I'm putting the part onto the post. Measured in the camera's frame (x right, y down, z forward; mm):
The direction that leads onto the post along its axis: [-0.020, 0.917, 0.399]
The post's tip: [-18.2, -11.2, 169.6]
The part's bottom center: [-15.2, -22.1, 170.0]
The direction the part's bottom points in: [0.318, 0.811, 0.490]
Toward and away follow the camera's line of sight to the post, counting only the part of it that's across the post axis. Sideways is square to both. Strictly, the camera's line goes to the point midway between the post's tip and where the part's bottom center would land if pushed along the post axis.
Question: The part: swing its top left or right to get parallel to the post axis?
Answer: right
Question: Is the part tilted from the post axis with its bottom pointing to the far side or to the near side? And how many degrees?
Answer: far side, 6°
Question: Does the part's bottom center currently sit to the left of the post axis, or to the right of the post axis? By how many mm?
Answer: right, 3 mm
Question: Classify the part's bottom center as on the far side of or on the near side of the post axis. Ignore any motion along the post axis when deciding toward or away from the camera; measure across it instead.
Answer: far side
